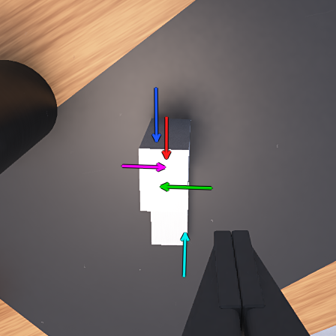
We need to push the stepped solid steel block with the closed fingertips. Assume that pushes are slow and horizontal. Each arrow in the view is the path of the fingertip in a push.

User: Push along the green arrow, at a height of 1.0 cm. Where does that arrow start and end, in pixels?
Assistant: From (211, 188) to (161, 186)

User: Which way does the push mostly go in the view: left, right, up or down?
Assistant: left

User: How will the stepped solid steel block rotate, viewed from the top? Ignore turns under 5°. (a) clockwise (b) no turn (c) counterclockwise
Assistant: a
